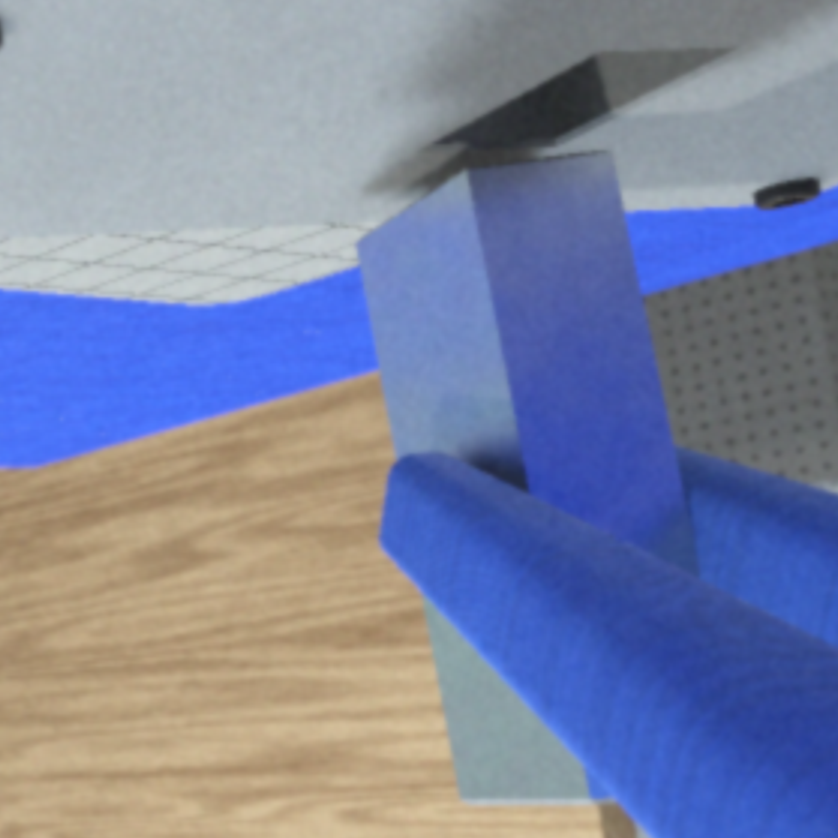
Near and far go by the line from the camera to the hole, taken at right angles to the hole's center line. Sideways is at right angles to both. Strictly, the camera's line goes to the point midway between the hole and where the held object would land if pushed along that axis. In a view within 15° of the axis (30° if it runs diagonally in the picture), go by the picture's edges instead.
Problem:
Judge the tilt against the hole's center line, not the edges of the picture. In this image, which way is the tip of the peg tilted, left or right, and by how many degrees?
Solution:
Left, 2 degrees

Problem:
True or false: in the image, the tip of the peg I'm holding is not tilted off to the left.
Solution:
False

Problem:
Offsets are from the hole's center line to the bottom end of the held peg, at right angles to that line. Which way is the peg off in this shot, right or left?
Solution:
It's off to the left.

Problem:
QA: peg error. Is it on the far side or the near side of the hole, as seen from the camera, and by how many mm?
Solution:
Far side, 9.8 mm
